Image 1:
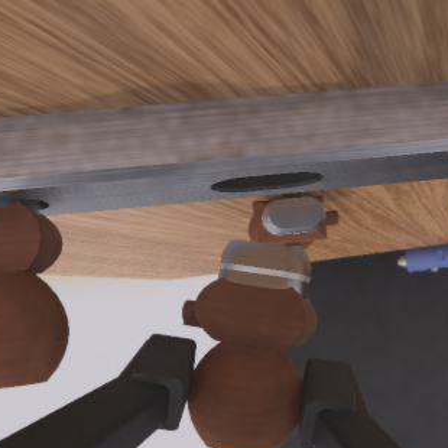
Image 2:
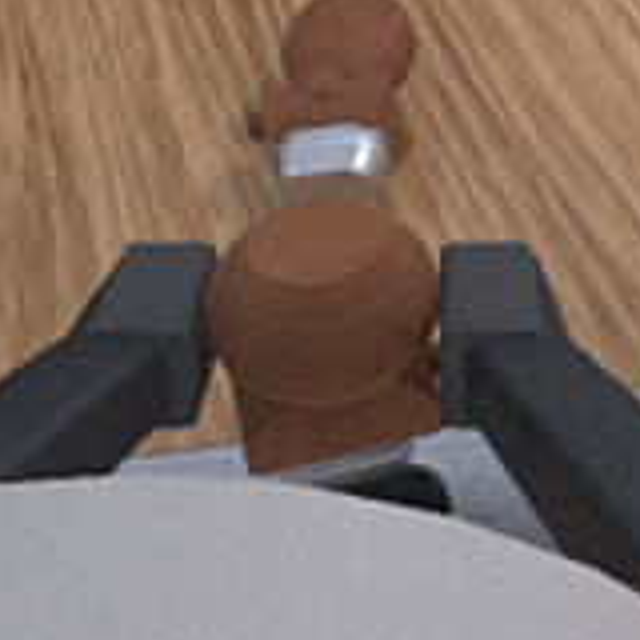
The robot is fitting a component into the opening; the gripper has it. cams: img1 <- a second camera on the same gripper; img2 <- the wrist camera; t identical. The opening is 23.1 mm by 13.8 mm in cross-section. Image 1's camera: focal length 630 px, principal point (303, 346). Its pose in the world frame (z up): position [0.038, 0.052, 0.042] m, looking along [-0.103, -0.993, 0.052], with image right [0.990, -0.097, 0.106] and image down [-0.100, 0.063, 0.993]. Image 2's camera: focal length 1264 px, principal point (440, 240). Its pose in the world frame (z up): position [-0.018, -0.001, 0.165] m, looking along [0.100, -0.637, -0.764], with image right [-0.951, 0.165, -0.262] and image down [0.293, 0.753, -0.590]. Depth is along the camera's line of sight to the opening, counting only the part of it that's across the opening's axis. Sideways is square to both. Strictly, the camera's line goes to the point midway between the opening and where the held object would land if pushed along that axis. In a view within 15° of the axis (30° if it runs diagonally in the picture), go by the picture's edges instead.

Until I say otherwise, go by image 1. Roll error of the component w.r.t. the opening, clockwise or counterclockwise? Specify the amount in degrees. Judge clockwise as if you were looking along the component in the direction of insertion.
counterclockwise, 15°
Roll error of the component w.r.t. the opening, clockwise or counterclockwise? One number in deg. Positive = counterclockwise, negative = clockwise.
15
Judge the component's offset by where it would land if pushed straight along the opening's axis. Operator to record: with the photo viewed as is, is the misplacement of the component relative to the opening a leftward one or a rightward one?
Leftward
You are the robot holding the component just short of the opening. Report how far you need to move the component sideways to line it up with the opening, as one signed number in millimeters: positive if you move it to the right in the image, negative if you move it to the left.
+1.2 mm
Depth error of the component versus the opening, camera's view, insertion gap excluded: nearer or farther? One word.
farther
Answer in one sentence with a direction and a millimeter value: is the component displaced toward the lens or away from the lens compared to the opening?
It is displaced 2.8 mm away from the lens.
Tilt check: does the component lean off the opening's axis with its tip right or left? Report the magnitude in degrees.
right, 15°
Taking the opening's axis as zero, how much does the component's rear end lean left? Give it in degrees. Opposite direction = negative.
15
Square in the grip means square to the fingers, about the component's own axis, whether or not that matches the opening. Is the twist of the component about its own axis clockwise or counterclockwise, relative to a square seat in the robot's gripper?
counterclockwise
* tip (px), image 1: (268, 246)
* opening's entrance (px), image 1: (267, 182)
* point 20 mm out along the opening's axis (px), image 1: (277, 275)
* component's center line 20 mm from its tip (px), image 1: (254, 335)
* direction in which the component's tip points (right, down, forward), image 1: [0.16, -0.99, -0.03]
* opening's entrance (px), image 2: (365, 516)
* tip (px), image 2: (343, 452)
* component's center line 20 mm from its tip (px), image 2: (333, 372)
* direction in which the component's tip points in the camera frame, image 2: [0.00, 0.61, 0.80]
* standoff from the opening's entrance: 13.3 mm
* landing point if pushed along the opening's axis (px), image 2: (374, 496)
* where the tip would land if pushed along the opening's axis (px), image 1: (262, 186)
